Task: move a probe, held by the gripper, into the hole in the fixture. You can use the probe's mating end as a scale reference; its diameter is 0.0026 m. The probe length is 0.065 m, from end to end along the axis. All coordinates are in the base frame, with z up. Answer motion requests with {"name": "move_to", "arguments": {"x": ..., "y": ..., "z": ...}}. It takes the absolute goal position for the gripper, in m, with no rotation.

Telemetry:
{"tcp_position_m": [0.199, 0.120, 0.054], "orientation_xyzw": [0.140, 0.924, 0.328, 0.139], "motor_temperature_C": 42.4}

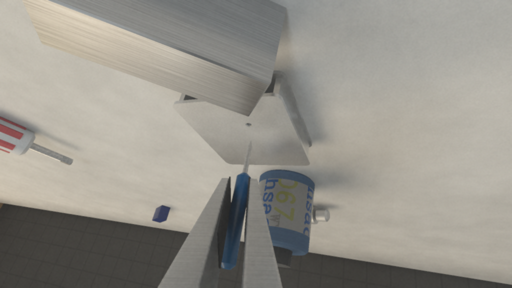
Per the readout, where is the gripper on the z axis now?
0.054 m
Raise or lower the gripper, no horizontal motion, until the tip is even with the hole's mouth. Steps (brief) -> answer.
Now at [0.199, 0.120, 0.054]
Move by [0.000, 0.000, -0.009]
x: 0.199 + 0.000 = 0.199
y: 0.120 + 0.000 = 0.120
z: 0.054 - 0.009 = 0.045
Answer: {"name": "move_to", "arguments": {"x": 0.199, "y": 0.120, "z": 0.045}}
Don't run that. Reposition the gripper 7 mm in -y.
{"name": "move_to", "arguments": {"x": 0.199, "y": 0.113, "z": 0.054}}
